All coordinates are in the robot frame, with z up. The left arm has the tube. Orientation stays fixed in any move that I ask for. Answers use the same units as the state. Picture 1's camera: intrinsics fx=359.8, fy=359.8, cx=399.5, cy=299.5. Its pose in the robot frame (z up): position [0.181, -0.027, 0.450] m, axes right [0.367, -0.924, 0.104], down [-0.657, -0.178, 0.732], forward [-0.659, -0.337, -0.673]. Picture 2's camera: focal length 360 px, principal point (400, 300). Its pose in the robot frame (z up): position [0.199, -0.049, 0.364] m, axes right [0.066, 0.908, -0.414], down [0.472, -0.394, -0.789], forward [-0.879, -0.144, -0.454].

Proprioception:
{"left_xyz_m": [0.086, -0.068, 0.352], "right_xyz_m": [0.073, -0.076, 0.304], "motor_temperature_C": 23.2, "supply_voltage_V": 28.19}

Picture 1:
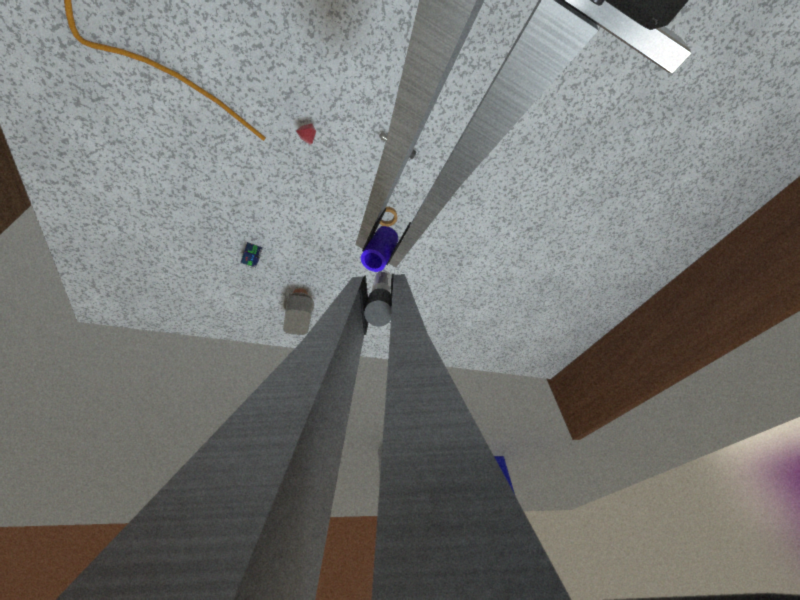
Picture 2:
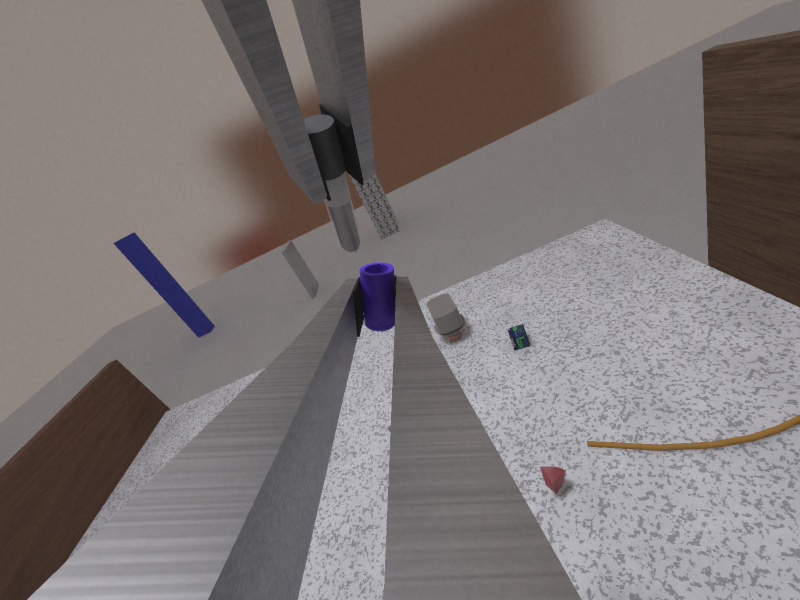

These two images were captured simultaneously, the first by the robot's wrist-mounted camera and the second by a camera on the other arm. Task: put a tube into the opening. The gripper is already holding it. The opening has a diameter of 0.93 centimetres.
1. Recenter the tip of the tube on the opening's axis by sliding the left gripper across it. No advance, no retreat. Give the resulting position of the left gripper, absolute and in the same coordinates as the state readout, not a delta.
[0.085, -0.060, 0.349]

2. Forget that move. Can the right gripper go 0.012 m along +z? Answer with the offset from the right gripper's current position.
[0.000, 0.000, 0.012]
